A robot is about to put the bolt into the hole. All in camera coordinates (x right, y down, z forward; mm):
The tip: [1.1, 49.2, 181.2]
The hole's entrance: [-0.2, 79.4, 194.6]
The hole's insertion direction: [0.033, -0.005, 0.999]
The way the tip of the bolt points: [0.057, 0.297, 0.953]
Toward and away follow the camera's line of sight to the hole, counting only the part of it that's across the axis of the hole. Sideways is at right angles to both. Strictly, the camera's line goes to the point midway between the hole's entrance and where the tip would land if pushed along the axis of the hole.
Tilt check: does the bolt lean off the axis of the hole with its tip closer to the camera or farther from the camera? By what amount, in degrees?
Farther, 17 degrees
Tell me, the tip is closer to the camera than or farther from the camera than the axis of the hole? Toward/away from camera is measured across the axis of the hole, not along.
Closer
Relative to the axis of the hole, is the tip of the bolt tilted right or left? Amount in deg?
Right, 3 degrees
